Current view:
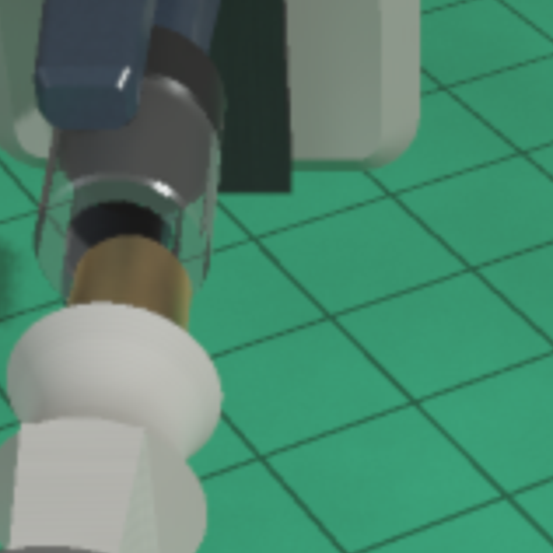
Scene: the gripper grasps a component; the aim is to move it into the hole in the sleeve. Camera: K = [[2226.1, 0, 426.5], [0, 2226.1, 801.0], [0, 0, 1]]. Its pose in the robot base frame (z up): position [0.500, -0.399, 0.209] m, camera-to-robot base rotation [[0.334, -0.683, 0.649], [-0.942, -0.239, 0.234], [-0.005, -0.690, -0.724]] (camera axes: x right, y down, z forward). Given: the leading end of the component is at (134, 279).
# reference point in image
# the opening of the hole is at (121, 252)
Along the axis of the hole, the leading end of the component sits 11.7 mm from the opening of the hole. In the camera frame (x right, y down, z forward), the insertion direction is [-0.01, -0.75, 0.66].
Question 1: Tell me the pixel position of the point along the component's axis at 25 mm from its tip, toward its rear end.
(95, 499)
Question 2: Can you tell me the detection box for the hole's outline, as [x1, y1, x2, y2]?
[64, 203, 178, 299]
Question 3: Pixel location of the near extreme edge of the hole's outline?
(128, 204)
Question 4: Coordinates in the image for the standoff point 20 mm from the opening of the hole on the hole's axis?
(99, 410)
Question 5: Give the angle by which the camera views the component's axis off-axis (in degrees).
36 degrees
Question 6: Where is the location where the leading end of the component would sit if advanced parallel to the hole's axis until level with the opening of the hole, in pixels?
(146, 190)
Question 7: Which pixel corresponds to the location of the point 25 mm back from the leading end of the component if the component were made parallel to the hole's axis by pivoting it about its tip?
(104, 499)
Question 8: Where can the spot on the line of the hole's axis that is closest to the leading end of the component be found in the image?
(109, 341)
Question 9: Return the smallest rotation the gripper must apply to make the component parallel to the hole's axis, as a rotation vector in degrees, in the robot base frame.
[0, 0, 1]
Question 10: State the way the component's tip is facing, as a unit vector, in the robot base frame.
[0.95, 0.32, 0.03]
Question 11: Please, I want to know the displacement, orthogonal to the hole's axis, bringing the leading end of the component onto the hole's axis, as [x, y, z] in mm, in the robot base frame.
[-0.7, 2.4, -5.6]
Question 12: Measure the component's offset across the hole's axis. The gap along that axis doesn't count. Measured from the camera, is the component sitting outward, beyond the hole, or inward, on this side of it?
Inward
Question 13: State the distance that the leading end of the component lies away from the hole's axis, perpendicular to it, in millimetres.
6.2 mm
